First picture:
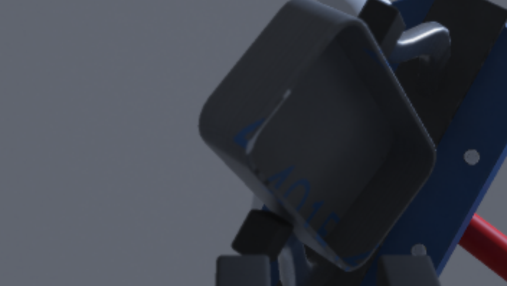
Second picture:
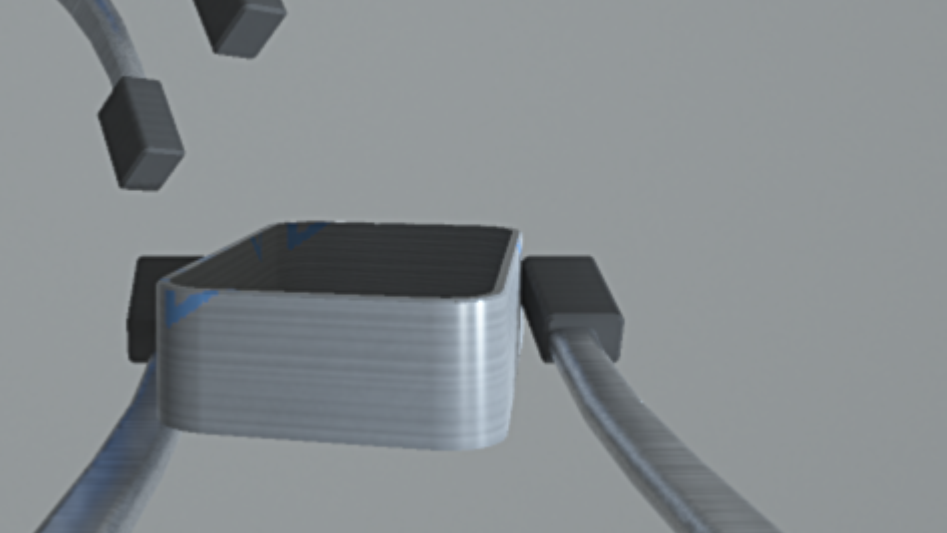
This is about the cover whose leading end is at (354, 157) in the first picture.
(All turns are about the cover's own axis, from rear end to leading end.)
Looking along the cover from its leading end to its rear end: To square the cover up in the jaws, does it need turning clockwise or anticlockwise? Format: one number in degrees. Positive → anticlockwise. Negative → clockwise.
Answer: +14.4
